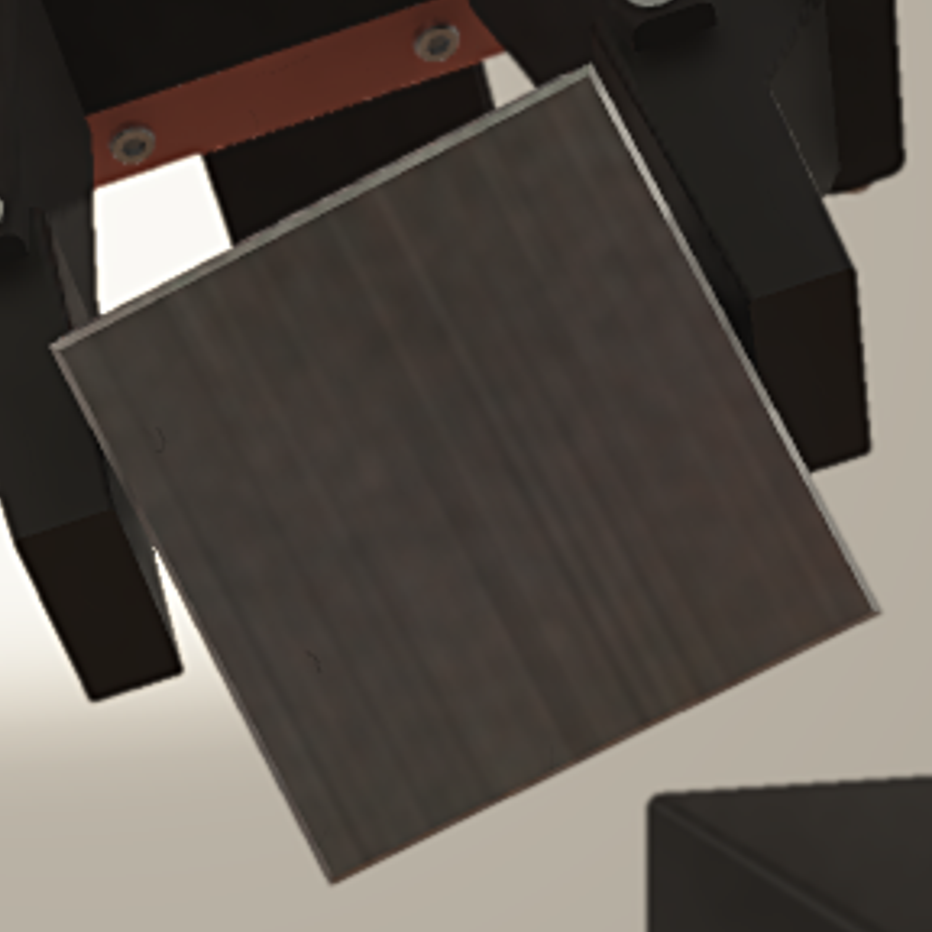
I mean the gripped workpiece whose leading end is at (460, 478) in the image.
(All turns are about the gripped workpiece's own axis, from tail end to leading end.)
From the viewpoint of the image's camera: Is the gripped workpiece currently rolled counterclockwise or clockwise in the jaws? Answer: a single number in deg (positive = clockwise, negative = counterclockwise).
-9
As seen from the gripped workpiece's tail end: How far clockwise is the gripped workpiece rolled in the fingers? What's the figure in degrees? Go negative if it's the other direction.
9
